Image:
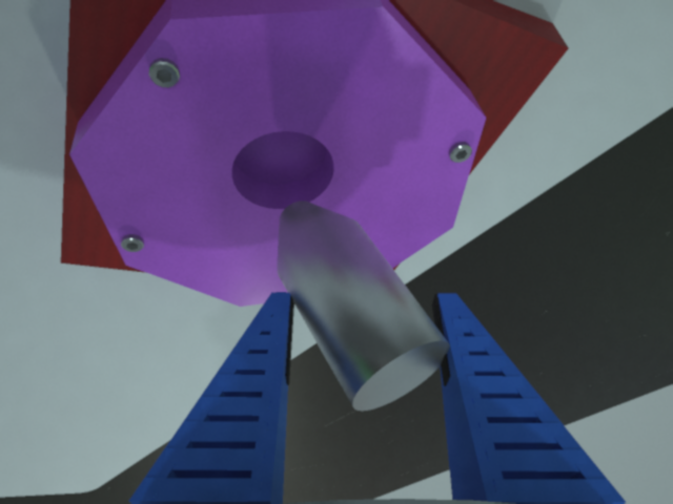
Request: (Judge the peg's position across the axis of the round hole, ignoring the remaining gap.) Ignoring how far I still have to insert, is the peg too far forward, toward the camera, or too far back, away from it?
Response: It's too far back.
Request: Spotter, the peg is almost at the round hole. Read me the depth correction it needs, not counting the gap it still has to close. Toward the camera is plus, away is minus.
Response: +6.9 mm
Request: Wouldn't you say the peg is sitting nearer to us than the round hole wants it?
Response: No
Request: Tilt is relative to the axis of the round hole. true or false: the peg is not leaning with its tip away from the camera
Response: true
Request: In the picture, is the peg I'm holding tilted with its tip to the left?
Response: Yes
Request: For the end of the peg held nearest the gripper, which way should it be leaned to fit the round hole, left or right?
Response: left
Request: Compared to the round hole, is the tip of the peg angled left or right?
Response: Left.
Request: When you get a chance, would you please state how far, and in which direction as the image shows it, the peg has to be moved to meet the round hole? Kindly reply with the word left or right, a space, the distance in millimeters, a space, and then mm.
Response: left 1.5 mm
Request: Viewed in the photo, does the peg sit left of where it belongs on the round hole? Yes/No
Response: No
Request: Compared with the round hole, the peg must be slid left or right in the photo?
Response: Left
